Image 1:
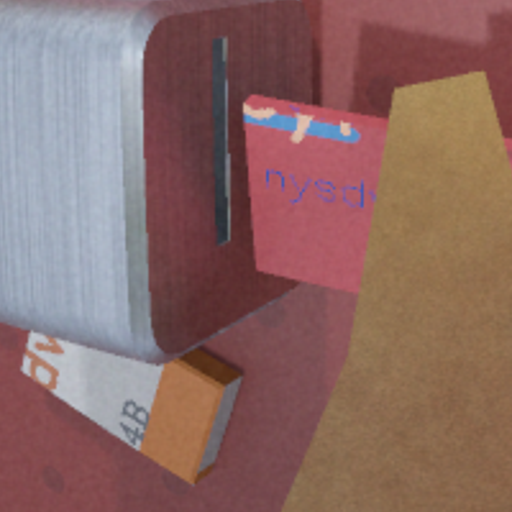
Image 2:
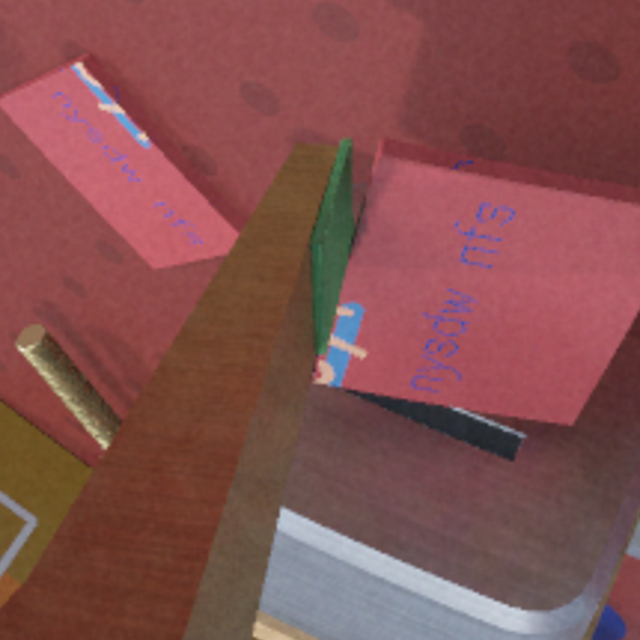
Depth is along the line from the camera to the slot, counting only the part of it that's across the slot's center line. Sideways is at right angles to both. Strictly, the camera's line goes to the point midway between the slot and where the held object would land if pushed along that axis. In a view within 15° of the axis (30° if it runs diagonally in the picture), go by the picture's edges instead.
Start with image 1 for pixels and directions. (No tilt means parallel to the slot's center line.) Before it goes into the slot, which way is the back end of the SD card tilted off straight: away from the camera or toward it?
The back end is tilted 8° away from the camera.
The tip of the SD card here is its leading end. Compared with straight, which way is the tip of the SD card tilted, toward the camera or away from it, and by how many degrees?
Toward the camera, 8°
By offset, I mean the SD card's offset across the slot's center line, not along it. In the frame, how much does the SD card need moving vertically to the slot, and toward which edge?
5 mm, toward the top edge
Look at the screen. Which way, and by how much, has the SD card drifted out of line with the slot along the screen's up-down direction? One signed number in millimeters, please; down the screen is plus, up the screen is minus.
+5 mm
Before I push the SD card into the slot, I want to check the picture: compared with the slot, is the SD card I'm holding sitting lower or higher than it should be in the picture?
lower
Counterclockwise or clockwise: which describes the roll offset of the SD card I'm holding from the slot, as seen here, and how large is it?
Counterclockwise, 20°.
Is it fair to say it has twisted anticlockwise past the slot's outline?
Yes
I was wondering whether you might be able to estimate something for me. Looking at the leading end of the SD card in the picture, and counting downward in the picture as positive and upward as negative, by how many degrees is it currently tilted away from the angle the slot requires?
-5°
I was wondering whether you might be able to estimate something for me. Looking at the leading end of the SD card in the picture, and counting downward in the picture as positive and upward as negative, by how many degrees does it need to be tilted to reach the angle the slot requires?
+5°
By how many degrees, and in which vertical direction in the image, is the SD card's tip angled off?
5° up
